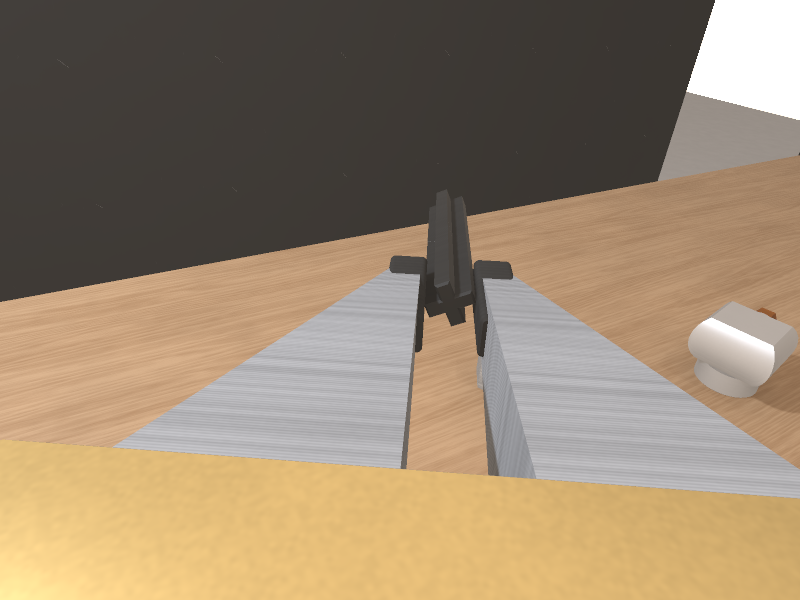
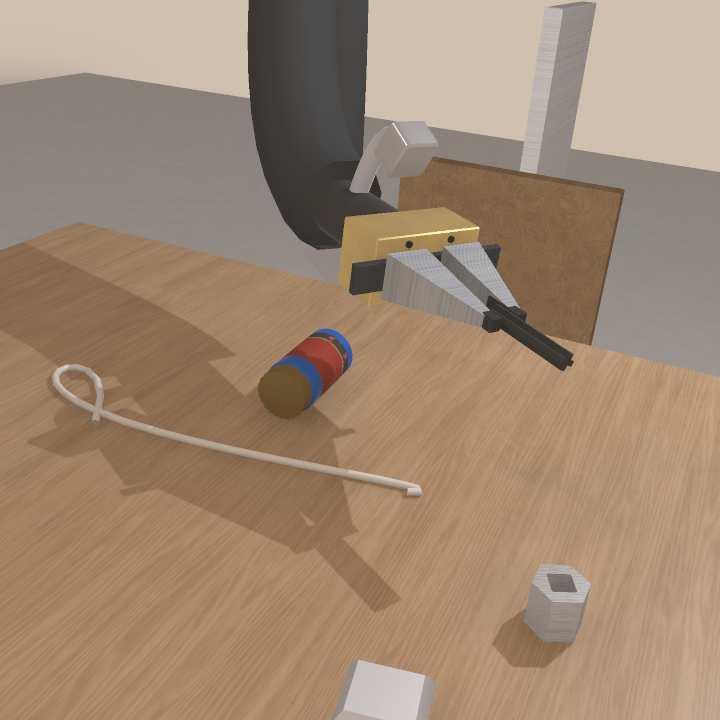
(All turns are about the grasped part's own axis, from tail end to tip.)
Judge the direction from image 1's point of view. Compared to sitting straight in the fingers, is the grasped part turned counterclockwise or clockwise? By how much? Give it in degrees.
Counterclockwise, 24°
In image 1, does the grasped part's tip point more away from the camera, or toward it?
Away
